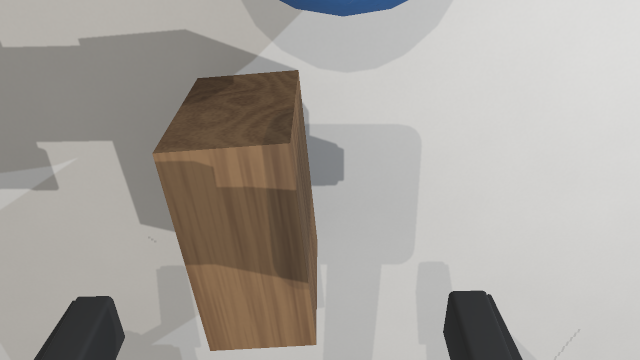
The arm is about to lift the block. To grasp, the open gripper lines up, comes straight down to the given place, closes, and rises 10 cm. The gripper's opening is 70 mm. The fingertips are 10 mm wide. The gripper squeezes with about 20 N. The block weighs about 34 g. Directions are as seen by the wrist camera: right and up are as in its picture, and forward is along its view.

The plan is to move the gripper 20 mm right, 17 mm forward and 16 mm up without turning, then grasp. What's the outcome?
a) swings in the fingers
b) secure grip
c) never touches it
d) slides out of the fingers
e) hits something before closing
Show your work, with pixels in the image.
Open fingertips: (227, 232) and (508, 228)
Their height above the table: 22 mm
Way in: a finger hits the block at (196, 303).
Answer: e

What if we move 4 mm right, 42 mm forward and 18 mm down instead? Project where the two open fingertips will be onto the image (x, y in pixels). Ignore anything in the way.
(189, 339) and (424, 336)

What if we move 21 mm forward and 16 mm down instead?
(152, 357) and (424, 353)
